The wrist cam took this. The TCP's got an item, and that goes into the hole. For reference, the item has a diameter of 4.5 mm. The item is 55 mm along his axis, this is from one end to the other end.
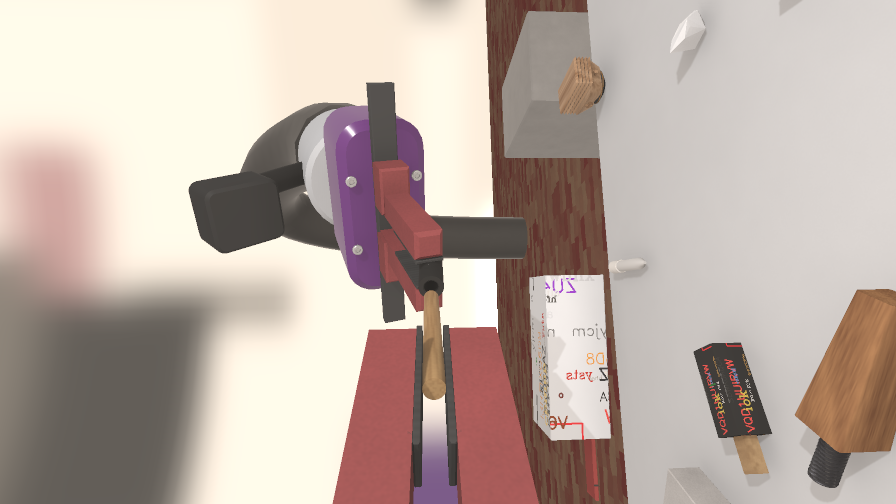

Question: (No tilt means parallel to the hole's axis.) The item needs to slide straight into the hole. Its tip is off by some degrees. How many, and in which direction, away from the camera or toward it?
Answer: 13 degrees, away from the camera.

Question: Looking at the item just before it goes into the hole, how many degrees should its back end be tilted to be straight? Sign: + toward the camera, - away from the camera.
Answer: -13°

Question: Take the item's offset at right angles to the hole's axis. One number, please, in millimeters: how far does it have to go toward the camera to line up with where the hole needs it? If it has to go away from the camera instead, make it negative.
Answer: -2.8 mm
